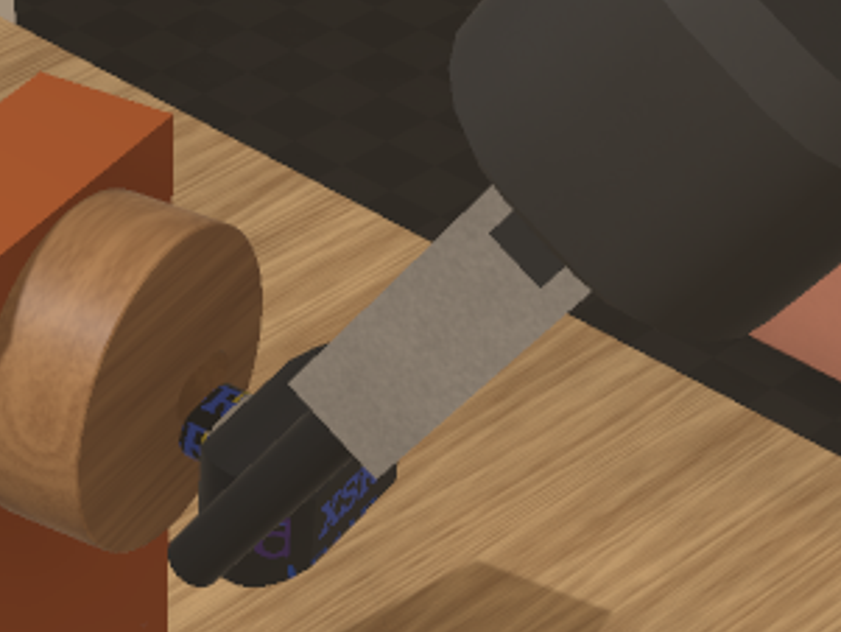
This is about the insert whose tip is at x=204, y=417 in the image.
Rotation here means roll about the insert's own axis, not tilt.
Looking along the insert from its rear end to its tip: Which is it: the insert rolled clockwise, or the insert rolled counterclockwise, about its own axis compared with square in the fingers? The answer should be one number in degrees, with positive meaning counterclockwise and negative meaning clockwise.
3.8
